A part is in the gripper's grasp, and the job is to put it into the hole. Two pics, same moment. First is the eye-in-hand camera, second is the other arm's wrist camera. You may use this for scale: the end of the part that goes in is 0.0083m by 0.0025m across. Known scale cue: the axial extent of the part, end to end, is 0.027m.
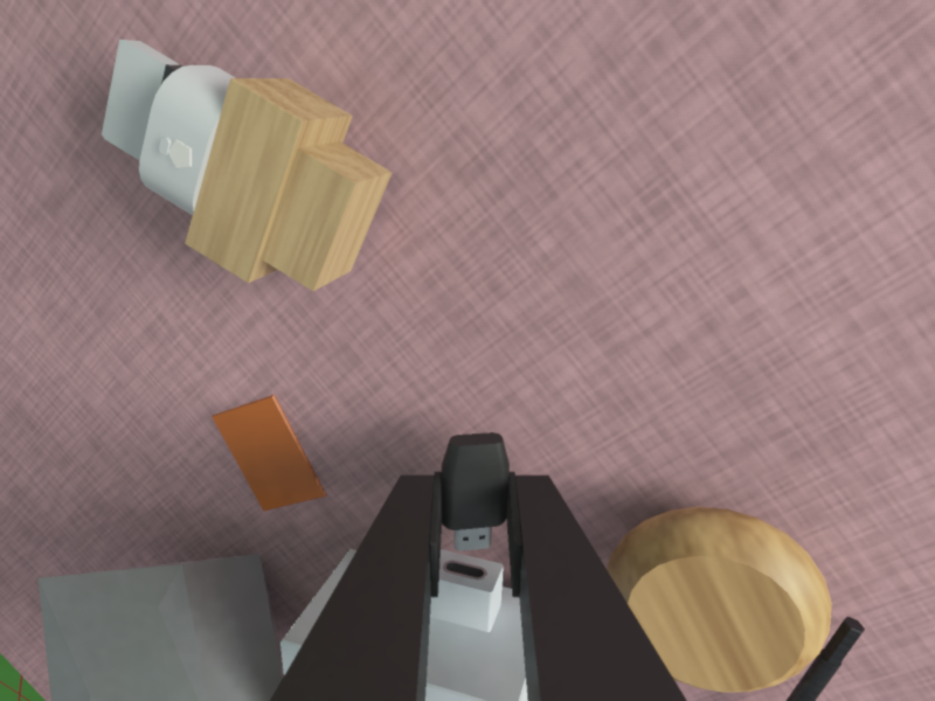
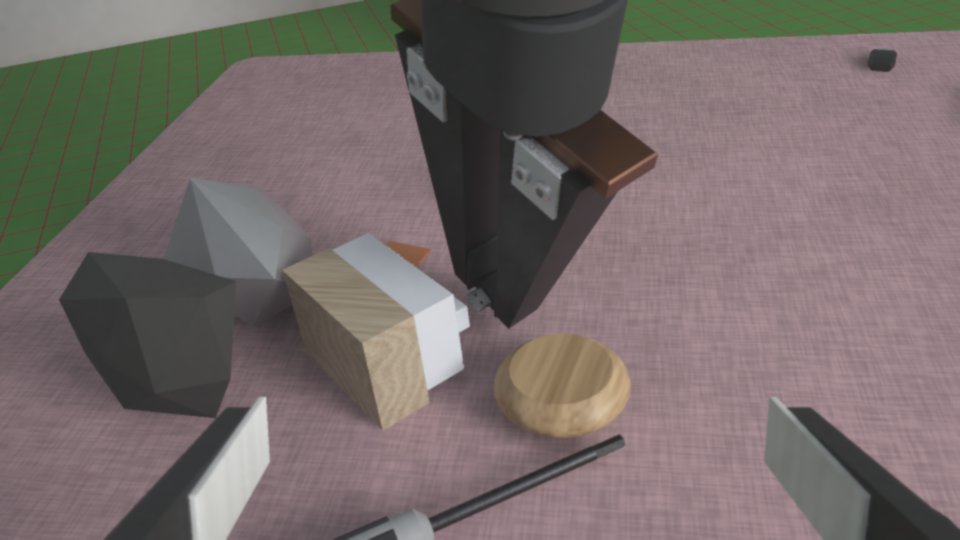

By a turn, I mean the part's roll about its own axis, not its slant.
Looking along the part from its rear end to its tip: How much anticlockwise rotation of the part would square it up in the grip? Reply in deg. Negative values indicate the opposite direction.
-10.3
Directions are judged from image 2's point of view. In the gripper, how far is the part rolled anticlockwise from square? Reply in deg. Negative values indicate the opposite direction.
-10.3
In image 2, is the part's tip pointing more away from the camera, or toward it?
Toward
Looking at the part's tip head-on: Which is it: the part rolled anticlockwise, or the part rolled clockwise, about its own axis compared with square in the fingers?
Clockwise
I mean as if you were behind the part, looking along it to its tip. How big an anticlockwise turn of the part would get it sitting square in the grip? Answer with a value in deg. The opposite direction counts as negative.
-10.3
